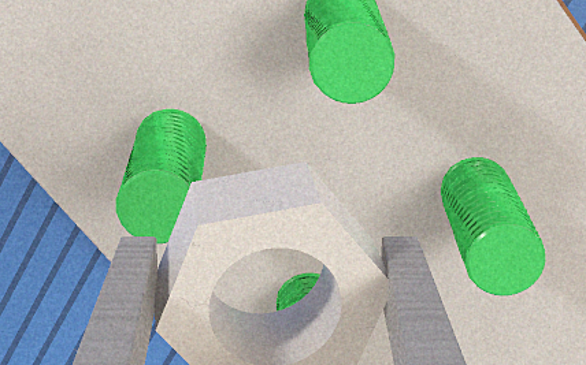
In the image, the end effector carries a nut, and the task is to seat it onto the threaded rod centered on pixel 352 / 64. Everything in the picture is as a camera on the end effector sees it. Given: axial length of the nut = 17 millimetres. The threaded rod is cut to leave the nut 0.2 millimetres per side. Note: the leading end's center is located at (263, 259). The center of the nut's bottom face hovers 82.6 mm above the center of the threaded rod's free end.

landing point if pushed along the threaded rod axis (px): (264, 104)
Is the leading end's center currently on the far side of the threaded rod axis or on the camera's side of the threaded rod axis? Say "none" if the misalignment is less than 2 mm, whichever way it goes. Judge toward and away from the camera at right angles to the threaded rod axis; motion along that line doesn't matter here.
far side
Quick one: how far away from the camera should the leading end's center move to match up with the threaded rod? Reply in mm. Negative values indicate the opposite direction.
-7.1
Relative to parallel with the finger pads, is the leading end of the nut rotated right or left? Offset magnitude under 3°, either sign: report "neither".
left
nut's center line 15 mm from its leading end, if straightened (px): (262, 301)
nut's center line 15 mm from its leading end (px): (273, 302)
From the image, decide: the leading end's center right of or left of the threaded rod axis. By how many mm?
left, 21.0 mm
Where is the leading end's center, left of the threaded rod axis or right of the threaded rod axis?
left
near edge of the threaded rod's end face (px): (349, 26)
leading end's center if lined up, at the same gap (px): (386, 206)
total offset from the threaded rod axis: 22.2 mm
